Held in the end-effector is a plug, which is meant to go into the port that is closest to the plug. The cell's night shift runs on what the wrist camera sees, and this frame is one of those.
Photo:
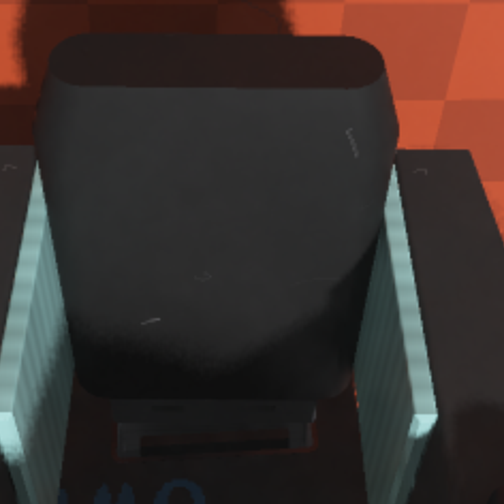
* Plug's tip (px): (213, 406)
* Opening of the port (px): (214, 433)
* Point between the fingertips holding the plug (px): (215, 232)
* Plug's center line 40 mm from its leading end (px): (216, 123)
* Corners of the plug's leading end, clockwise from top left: (116, 388), (311, 389), (314, 424), (112, 423)
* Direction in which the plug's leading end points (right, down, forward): [-0.02, 0.70, 0.72]
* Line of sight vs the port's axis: 31 degrees
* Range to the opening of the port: 10.8 cm
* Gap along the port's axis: 6.7 mm
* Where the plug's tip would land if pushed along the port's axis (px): (214, 440)
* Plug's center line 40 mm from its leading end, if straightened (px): (208, 108)
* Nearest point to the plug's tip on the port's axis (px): (213, 398)
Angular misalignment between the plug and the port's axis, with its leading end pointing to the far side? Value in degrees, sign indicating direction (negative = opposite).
2
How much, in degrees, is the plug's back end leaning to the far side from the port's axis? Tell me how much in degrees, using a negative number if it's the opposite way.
-2
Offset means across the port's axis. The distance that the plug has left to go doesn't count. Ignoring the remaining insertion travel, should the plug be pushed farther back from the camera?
Yes.
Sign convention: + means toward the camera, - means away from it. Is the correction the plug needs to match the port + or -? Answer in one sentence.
The correction is -.
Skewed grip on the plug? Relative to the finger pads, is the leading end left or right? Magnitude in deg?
0 degrees
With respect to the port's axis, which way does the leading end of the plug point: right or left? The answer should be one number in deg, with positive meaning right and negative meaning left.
-1
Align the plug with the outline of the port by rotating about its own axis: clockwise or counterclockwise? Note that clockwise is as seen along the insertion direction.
Counterclockwise
